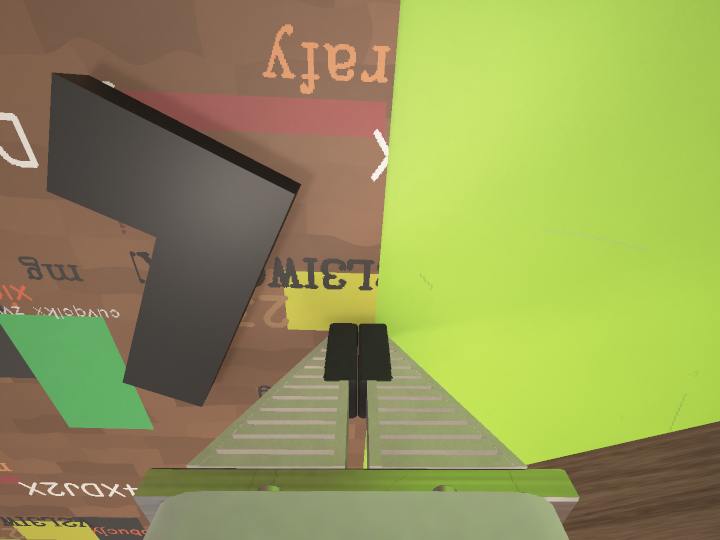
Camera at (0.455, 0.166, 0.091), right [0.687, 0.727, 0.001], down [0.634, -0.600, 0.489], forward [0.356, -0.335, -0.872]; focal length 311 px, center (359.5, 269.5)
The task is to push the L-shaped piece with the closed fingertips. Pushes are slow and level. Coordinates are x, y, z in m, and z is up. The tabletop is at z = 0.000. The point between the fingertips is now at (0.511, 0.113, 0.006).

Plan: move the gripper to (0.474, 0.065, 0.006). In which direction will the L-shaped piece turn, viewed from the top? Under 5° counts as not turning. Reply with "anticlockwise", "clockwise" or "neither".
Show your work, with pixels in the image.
The push goes from (358, 340) to (195, 354).
In the image, it goes mostly left.
The center of mass is at (186, 270).
The push's line passes below the center of mass.
Pushing left, below the center of mass, turns it clockwise.
Answer: clockwise
